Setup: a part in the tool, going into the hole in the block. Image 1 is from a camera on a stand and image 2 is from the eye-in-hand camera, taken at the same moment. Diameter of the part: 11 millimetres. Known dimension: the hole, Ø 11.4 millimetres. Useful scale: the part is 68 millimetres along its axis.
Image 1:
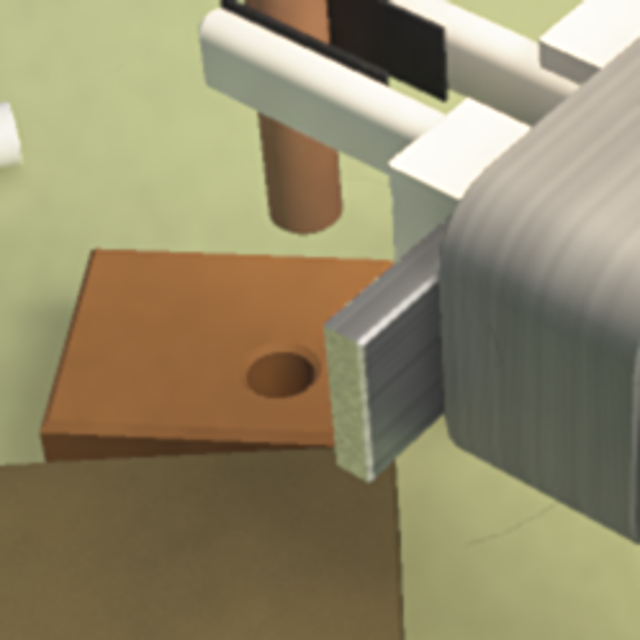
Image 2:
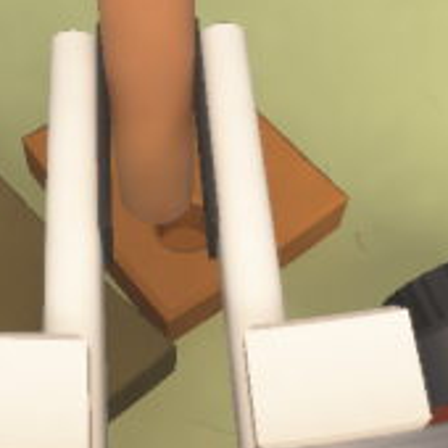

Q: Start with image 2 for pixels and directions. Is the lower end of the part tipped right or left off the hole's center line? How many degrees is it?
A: right, 1°

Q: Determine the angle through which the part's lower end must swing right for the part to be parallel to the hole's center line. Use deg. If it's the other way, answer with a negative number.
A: -1

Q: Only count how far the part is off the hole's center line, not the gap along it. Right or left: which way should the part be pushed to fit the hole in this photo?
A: It should be pushed to the right.

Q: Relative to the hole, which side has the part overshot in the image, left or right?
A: Left

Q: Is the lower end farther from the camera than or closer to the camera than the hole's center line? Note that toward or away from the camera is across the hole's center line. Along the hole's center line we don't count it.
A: closer

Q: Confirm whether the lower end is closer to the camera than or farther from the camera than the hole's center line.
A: closer

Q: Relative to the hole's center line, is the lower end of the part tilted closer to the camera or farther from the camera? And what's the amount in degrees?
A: farther, 1°
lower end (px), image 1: (306, 213)
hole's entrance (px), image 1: (280, 370)
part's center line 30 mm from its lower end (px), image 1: (289, 44)
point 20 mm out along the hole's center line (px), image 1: (269, 275)
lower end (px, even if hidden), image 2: (156, 195)
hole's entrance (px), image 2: (185, 223)
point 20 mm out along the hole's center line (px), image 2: (187, 179)
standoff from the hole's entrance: 43.7 mm
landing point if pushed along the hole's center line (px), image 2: (157, 292)
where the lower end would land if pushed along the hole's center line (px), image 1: (325, 429)
